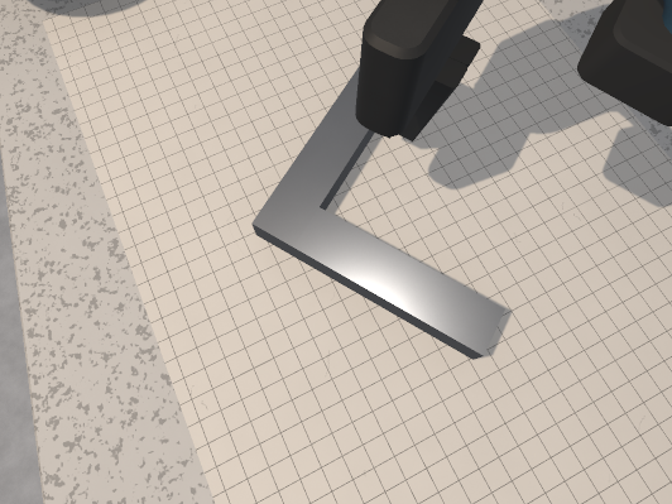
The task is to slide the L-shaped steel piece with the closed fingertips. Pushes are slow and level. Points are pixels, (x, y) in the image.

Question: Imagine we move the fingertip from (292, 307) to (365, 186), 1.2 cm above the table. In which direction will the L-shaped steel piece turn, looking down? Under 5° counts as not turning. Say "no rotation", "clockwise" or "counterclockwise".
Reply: no rotation
